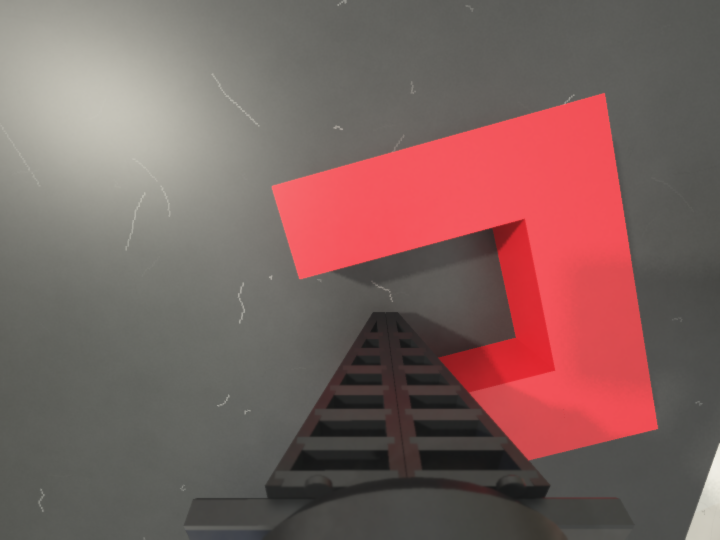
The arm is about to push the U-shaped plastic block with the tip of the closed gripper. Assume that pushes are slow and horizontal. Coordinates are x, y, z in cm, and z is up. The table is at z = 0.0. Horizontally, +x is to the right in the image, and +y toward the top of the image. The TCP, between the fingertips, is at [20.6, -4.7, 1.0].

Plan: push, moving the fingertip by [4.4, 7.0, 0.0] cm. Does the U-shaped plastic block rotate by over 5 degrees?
Yes.

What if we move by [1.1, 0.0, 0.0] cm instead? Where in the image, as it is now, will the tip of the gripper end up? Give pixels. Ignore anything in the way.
[413, 317]
